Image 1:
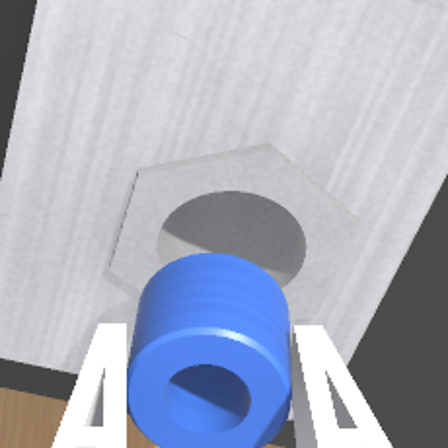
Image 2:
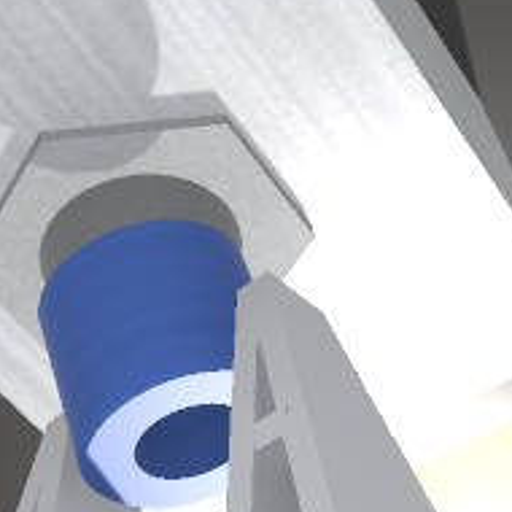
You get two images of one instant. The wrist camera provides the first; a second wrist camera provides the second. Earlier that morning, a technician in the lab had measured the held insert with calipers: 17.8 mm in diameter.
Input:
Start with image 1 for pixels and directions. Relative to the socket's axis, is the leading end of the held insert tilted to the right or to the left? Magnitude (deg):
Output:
1 deg right

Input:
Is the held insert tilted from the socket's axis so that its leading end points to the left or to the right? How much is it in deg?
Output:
1 deg right

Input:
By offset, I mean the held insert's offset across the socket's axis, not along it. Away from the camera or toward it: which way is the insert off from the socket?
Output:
away

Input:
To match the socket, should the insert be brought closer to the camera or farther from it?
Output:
Closer

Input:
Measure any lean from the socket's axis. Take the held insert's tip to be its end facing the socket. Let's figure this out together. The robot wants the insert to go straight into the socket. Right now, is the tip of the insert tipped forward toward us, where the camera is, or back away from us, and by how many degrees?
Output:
Back away from us, 11 degrees.

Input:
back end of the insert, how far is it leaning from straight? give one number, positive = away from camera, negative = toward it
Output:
-11°

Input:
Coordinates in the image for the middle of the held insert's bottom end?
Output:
(213, 317)

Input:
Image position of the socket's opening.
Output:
(231, 248)

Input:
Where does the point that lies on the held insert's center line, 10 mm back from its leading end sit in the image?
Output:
(209, 370)

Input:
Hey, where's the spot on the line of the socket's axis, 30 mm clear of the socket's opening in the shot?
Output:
(228, 447)

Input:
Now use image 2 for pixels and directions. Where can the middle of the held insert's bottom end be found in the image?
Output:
(143, 295)

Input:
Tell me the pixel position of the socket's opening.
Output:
(140, 254)

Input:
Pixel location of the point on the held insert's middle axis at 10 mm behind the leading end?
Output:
(175, 389)

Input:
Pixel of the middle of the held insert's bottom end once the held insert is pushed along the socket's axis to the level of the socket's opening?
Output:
(132, 225)

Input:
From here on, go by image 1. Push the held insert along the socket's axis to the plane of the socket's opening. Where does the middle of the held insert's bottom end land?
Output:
(214, 265)

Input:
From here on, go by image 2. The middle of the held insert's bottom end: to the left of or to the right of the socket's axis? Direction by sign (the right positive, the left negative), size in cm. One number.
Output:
-0.03
